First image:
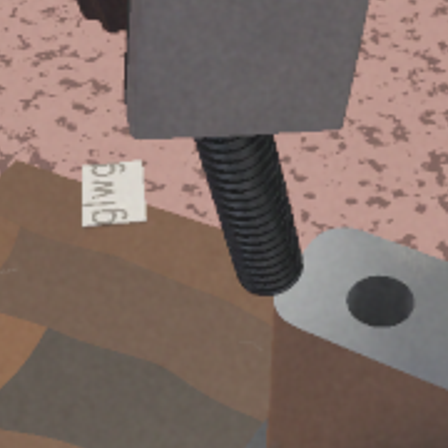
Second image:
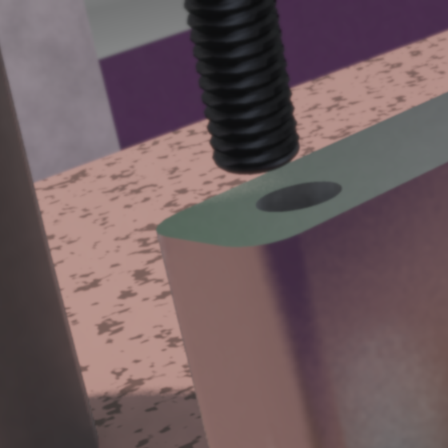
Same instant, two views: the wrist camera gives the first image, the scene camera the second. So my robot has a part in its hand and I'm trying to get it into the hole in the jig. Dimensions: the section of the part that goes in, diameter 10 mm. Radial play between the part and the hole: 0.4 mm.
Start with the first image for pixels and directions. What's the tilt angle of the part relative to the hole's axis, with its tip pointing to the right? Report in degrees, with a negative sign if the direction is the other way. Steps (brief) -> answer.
Tip at (270, 270)
20 mm back along its center line: (245, 180)
If it were straight, that would be at (272, 165)
The difference has a component of 24.5 px to the left
At about 7.67 px/mm, that's 24.5 / 7.67 = 3.2 mm
Its upper end leans asin(3.2 / 20) = 9° that way, so its tip points to the right
Answer: 9

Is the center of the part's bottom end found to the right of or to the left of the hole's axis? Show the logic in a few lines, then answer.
Tip at (270, 270), hole at (380, 301)
Gap along the axis ≈ 10.8 mm
Pushed straight in, it lands at (269, 317)
Its miss has a component of 109.4 px to the left
Scale that way ≈ 6.47 px/mm
Offset = 109.4 / 6.47 = 16.9 mm
Answer: left

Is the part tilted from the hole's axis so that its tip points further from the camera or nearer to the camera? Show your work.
Tip at (270, 270)
20 mm back along its center line: (245, 180)
If it were straight, that would be at (272, 165)
The difference has a component of 13.4 px nearer to the camera
At about 5.14 px/mm, that's 13.4 / 5.14 = 2.6 mm
Its upper end leans asin(2.6 / 20) = 7° that way, so its tip points further from the camera
Answer: further
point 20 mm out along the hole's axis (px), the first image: (394, 207)
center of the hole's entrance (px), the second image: (298, 196)
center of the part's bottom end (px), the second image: (257, 155)
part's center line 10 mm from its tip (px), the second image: (242, 73)
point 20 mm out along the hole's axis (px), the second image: (264, 37)
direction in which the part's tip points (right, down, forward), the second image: [0.12, 0.86, 0.49]
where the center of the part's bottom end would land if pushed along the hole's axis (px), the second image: (277, 245)

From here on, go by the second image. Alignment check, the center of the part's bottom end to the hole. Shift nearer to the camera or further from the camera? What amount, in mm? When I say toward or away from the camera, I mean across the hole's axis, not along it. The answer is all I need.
17.2 mm further

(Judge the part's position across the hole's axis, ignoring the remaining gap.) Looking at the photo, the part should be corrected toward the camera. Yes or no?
No
